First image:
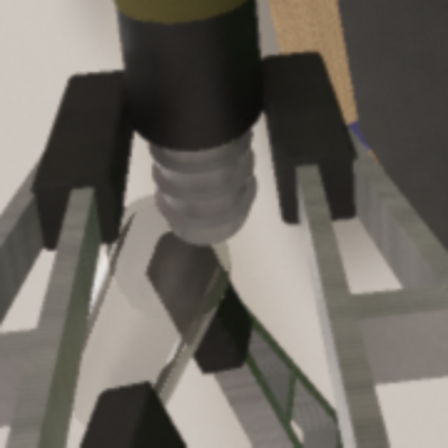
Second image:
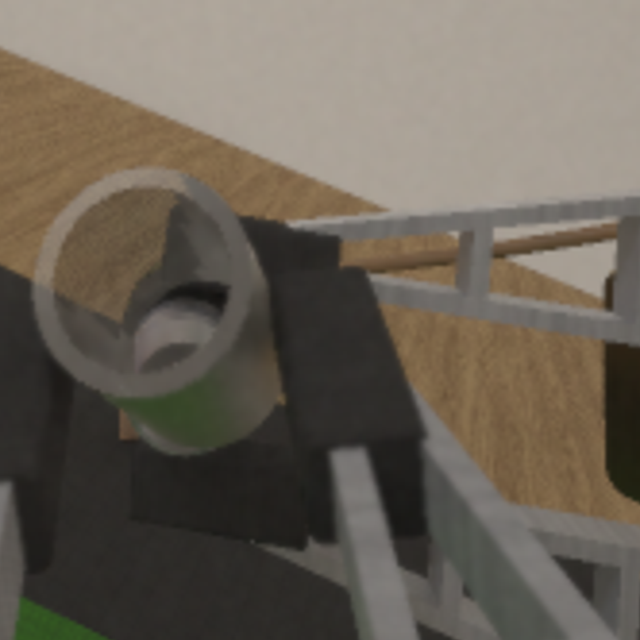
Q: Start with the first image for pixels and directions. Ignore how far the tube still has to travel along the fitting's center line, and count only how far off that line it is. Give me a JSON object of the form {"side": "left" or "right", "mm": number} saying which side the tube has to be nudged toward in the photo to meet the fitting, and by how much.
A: {"side": "right", "mm": 7.0}

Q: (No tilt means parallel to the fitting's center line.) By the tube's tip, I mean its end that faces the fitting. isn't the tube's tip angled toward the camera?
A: yes

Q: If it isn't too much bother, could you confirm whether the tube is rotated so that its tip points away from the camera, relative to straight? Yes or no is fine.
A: No

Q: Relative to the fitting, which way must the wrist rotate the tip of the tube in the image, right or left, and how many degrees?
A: Left, 20 degrees

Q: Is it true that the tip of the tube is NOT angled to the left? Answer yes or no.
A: yes

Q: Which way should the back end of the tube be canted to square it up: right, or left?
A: It should be canted right.
